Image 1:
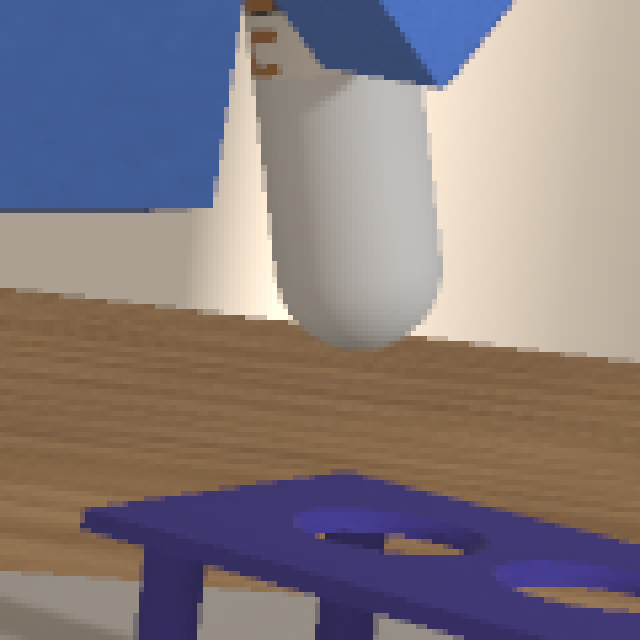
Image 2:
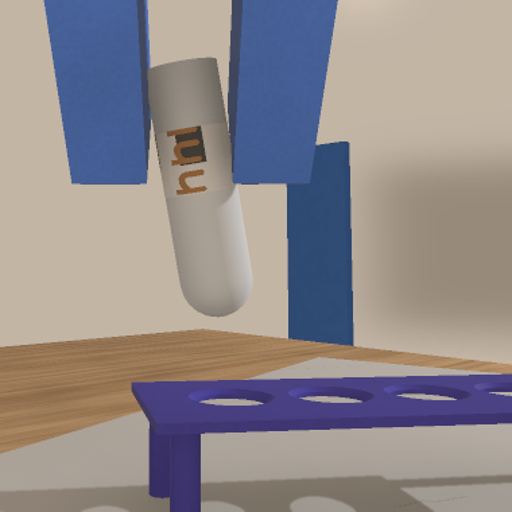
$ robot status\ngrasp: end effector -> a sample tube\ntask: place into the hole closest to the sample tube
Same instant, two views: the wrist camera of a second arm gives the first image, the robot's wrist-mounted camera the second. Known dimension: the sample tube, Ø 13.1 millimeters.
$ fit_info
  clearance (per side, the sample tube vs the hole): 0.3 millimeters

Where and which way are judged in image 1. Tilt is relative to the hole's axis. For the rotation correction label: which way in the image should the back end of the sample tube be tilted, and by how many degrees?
Right, 12°
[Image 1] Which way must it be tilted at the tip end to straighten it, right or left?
left
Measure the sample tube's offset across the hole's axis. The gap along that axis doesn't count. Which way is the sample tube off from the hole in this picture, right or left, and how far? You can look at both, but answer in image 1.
Left, 3.5 mm
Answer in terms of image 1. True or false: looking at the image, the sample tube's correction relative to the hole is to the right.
True
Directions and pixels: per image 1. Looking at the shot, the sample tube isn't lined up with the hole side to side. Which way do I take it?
Right
